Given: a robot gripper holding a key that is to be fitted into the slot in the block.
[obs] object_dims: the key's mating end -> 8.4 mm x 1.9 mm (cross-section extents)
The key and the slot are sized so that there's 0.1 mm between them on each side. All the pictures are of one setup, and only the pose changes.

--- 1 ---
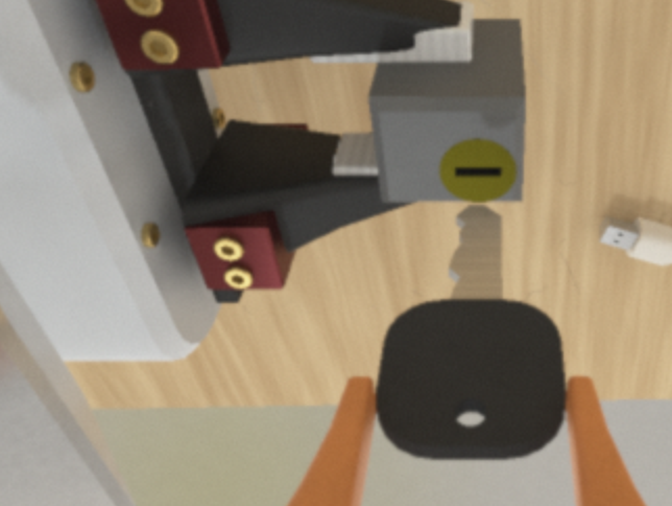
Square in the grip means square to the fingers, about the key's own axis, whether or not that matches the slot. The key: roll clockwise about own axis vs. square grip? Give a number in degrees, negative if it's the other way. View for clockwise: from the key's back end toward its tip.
0
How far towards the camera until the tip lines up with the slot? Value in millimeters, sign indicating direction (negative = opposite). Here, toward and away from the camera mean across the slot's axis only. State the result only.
0.0
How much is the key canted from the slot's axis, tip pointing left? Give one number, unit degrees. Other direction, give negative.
0
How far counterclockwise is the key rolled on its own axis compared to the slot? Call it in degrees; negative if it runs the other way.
0
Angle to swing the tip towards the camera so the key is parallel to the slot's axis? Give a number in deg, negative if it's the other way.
0
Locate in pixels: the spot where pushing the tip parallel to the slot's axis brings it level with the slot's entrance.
(478, 171)
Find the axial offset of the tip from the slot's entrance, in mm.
11.2 mm

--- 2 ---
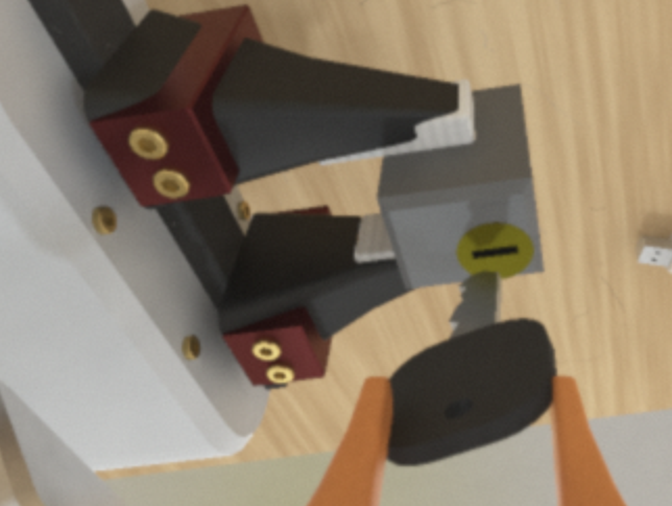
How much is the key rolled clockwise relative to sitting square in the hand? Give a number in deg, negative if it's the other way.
-22
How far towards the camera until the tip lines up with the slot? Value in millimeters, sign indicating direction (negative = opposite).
+2.0
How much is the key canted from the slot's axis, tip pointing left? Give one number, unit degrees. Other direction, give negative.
-3
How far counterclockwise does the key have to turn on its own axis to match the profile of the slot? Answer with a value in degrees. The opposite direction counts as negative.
-13
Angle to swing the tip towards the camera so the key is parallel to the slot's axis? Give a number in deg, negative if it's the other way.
+20
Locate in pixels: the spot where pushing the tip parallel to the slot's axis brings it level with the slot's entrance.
(478, 260)
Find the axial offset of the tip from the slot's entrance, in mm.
4.6 mm

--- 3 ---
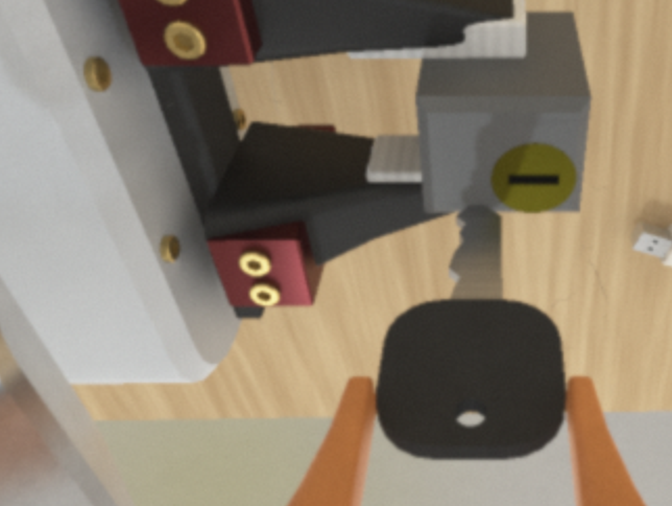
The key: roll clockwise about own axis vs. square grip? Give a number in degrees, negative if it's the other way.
0
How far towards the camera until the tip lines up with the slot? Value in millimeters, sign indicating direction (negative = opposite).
+5.9
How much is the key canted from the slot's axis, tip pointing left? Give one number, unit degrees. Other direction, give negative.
0
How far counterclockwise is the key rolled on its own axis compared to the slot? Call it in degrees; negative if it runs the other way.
0
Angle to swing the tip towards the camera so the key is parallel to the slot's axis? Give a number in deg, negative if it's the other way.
0
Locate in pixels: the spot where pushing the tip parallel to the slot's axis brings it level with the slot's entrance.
(477, 208)
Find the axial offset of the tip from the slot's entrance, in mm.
0.2 mm

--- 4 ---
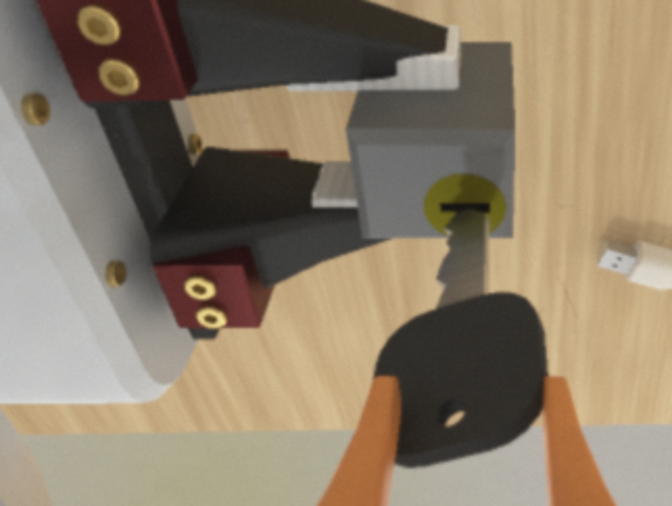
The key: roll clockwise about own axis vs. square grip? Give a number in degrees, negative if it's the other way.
-22
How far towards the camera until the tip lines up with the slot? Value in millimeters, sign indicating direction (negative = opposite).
+1.5
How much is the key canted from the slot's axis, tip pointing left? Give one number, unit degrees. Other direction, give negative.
0
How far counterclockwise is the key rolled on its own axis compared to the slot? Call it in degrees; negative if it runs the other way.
+22
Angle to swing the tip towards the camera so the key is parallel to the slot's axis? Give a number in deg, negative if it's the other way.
+1
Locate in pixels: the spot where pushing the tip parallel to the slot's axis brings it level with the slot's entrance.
(465, 214)
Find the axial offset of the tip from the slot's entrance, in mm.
0.2 mm

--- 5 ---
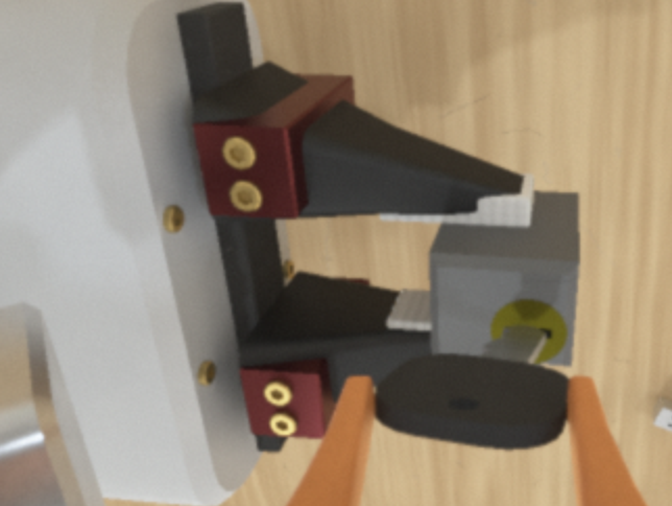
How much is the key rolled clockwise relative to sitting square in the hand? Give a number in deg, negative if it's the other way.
+4
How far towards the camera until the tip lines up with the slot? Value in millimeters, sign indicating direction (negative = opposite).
-1.6
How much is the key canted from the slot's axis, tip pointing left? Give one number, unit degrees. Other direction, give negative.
-9
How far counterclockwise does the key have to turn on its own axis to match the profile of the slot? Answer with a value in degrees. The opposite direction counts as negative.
0
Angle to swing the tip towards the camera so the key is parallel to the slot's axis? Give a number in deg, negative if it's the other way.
+18
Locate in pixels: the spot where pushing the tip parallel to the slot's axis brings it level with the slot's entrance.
(526, 324)
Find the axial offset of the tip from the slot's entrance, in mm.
1.9 mm

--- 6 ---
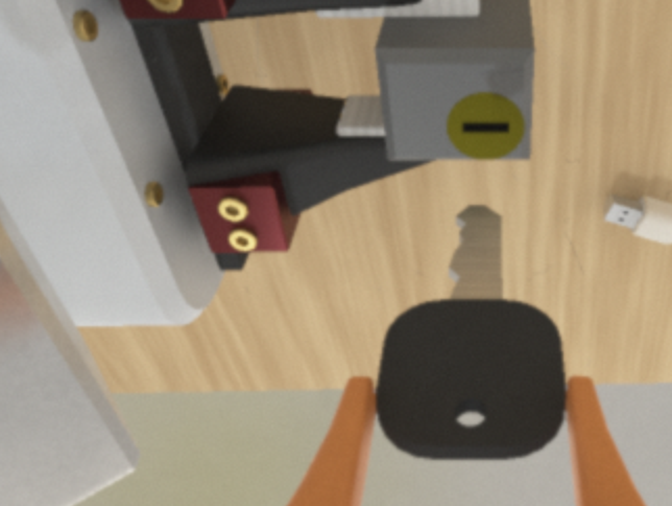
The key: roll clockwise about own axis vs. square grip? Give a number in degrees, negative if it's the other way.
0
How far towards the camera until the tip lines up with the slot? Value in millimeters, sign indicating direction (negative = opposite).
+7.0
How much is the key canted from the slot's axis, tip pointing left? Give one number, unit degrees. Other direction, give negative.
0
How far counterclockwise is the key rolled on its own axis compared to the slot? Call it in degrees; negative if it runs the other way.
0
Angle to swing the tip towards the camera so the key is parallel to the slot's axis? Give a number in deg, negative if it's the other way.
0
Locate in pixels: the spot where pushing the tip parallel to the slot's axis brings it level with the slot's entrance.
(478, 159)
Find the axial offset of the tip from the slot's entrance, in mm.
15.2 mm

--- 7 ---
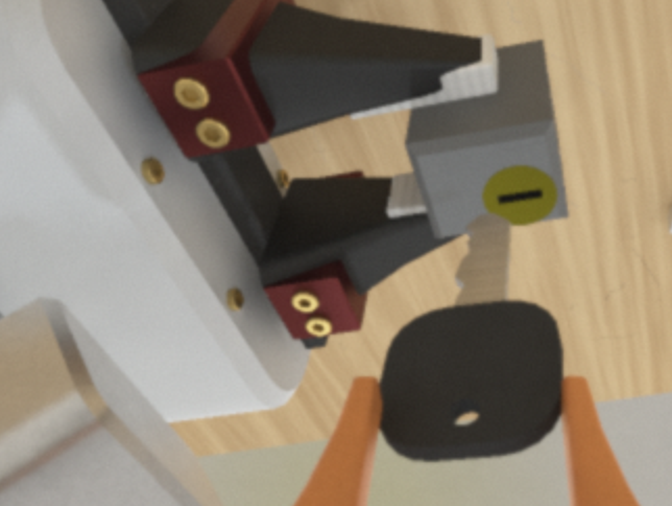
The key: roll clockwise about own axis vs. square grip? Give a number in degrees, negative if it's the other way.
-12
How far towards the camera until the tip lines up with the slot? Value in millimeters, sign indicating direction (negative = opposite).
-4.3
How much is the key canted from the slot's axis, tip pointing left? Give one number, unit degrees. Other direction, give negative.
-3
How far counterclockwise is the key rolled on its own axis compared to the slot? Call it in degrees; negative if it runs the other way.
0
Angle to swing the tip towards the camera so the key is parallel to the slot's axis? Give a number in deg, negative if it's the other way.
+3
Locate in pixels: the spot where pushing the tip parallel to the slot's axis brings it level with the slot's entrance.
(487, 178)
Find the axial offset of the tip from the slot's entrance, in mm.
11.8 mm

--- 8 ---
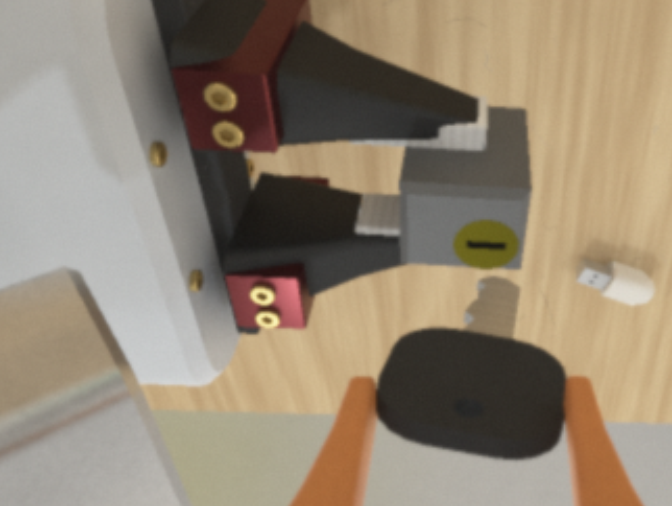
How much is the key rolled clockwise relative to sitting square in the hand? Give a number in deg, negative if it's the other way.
+9
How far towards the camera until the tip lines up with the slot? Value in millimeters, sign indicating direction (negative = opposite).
-11.6
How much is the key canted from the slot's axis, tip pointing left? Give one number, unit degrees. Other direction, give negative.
-6
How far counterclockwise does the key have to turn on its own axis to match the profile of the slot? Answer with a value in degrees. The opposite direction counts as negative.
+3
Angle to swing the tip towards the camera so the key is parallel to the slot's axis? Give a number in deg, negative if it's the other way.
+21
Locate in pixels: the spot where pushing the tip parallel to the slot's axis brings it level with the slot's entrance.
(497, 203)
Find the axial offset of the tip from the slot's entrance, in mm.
23.3 mm
